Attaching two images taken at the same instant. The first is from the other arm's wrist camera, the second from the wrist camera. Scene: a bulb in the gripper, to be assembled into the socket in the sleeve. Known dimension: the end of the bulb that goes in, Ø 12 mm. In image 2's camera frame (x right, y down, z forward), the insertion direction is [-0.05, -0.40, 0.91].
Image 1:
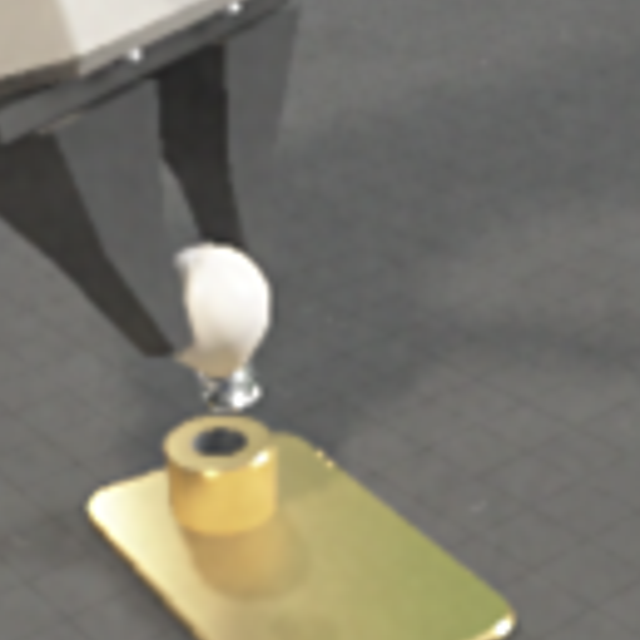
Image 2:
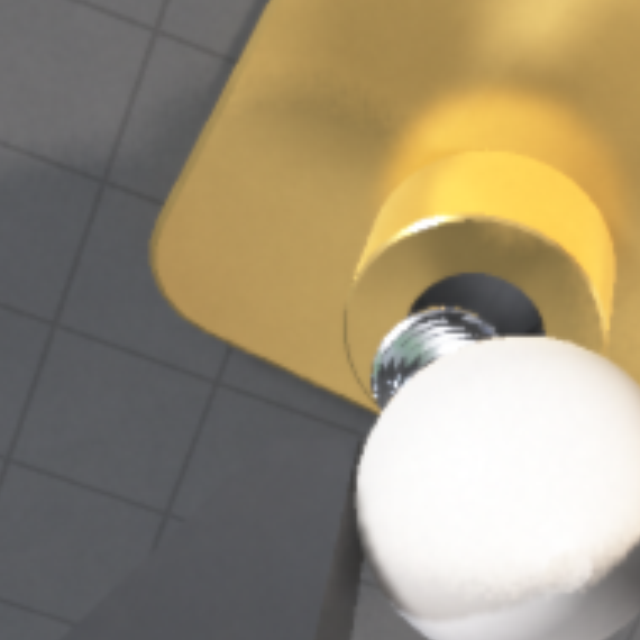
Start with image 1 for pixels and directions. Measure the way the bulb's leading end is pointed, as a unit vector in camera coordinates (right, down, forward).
[0.16, 0.63, 0.76]

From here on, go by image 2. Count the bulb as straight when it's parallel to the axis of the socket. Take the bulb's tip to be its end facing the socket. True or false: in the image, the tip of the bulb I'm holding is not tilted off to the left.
False

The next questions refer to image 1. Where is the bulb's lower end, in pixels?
(231, 392)

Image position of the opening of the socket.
(219, 442)

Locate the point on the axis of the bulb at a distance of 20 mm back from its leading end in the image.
(214, 329)

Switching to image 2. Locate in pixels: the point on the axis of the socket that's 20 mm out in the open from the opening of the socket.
(450, 442)

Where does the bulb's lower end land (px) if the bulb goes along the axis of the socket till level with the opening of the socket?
(454, 308)

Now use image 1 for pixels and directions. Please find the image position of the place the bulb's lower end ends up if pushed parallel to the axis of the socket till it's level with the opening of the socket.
(234, 441)

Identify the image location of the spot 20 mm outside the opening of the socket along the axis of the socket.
(213, 361)

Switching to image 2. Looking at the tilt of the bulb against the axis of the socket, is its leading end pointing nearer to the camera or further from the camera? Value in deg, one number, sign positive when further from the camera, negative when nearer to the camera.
9

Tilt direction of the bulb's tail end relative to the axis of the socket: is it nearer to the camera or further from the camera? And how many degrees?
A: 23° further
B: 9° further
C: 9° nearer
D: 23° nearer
C

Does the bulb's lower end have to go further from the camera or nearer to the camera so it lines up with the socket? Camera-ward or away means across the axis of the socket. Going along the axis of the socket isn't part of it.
Further

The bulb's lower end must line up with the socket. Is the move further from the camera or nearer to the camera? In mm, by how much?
Further, 2.3 mm

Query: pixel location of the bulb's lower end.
(438, 369)

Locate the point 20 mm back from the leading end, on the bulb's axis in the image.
(499, 463)

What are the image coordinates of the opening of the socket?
(475, 336)
